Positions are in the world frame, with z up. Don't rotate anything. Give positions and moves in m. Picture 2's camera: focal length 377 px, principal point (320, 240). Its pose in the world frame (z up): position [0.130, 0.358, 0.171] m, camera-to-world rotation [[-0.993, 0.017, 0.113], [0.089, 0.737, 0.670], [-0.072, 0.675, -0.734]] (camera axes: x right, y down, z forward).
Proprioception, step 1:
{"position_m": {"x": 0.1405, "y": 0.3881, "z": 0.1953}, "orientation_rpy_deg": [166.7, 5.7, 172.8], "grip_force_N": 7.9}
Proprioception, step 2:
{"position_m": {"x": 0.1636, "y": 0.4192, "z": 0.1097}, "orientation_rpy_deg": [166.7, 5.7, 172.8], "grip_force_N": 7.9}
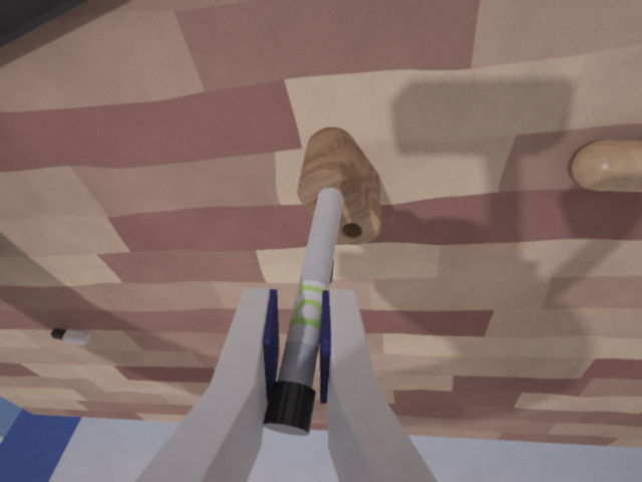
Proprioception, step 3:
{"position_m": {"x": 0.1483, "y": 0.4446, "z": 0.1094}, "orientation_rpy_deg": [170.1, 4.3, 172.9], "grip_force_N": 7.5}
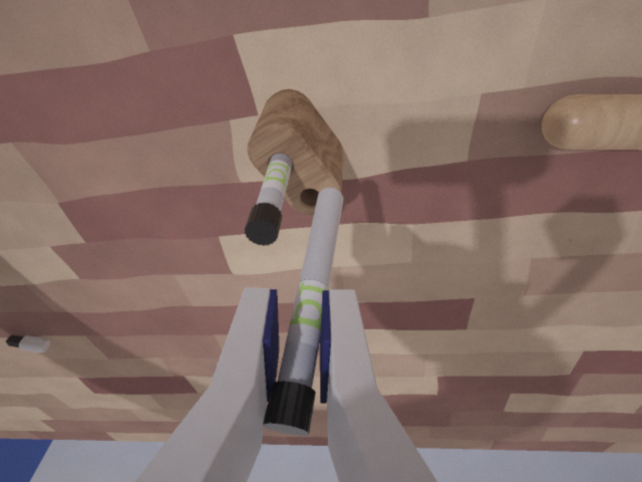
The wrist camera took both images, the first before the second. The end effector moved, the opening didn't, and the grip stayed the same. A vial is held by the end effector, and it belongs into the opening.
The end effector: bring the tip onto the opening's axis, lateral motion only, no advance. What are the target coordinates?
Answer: {"x": 0.1601, "y": 0.4631, "z": 0.1094}
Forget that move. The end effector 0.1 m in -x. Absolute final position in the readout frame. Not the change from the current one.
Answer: {"x": 0.0483, "y": 0.4446, "z": 0.1094}
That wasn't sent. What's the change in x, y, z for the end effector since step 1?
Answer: {"x": 0.0078, "y": 0.0565, "z": -0.0859}
